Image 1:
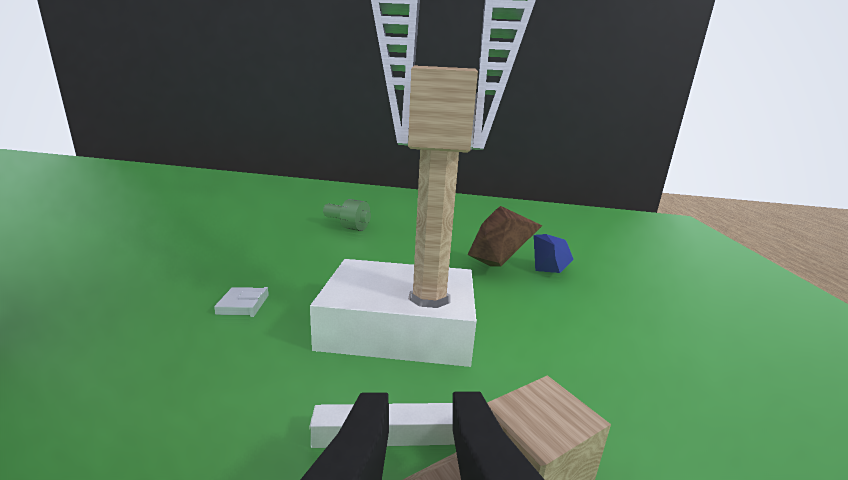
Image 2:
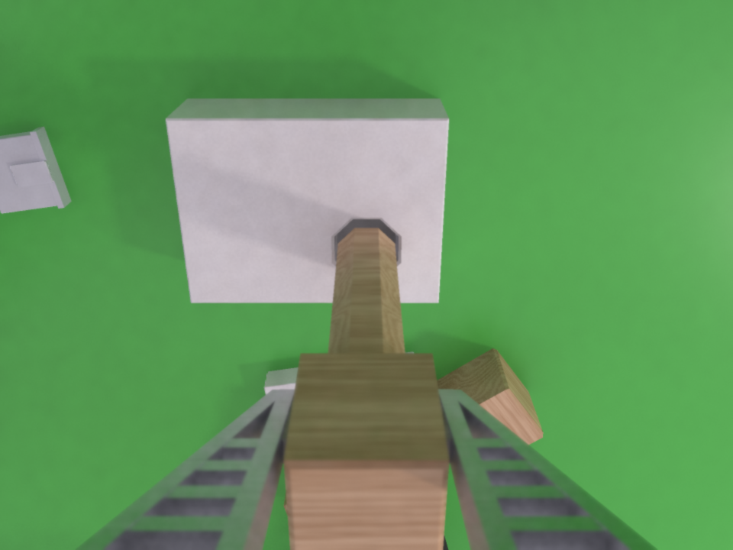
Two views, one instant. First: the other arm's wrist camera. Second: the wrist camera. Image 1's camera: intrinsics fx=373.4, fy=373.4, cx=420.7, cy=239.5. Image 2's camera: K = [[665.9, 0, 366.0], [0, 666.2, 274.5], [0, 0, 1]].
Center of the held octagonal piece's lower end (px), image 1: (430, 291)
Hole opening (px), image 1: (429, 296)
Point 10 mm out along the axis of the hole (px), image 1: (430, 279)
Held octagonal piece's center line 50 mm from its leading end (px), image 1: (436, 195)
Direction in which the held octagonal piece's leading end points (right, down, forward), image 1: [-0.05, 0.94, 0.33]
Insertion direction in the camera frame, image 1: [-0.05, 0.94, 0.33]
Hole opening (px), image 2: (366, 250)
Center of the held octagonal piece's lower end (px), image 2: (366, 254)
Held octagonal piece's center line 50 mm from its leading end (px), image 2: (366, 345)
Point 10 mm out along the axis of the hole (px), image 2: (366, 264)
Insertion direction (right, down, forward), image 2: [0.00, -0.45, 0.89]
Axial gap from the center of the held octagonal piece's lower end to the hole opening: 2.9 mm
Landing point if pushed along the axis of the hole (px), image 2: (366, 250)
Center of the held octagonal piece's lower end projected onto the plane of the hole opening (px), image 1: (429, 296)
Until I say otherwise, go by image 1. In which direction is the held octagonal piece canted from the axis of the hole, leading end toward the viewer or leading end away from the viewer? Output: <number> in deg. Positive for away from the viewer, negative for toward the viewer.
0
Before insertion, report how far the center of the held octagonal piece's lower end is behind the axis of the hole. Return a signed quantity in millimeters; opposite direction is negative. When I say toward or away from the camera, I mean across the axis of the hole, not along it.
0.0
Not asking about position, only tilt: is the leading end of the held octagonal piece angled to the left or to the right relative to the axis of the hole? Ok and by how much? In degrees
0°
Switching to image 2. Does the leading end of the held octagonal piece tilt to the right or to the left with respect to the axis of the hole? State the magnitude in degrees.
0°
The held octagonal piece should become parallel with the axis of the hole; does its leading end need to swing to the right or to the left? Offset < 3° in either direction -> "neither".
neither
